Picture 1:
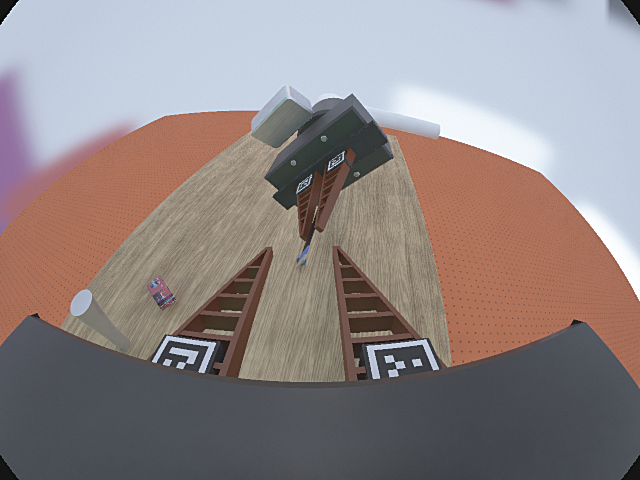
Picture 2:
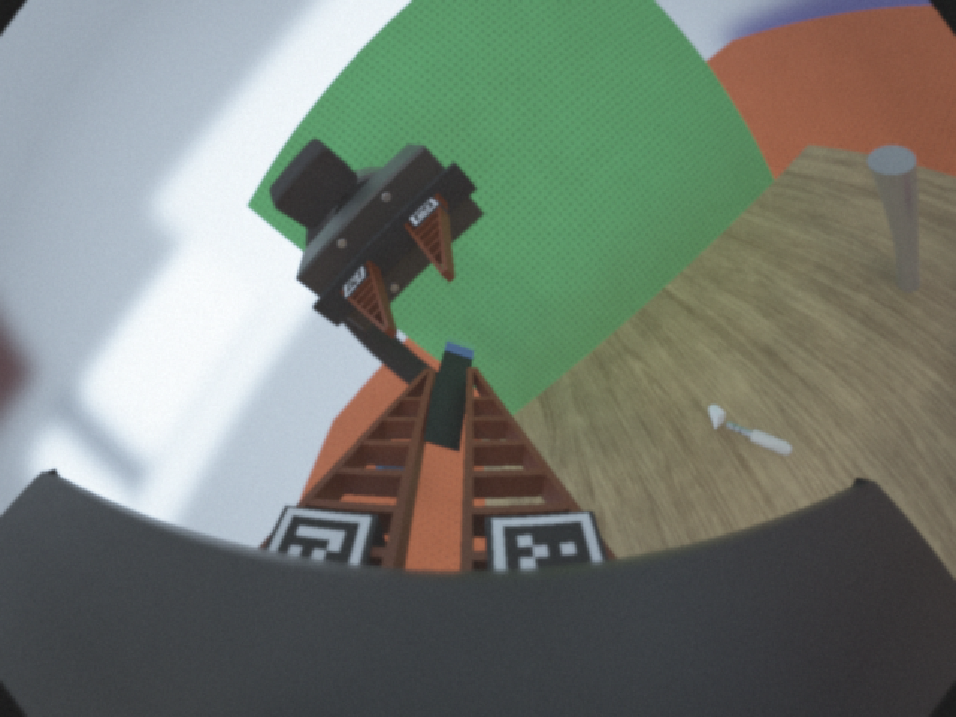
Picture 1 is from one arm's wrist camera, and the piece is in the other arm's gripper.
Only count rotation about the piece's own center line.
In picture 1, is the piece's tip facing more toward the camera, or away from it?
toward
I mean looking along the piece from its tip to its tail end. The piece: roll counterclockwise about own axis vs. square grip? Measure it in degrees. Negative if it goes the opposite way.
20
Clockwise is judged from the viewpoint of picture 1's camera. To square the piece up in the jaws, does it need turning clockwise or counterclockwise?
clockwise
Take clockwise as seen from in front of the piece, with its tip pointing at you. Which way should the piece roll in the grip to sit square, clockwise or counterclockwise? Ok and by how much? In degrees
20° clockwise
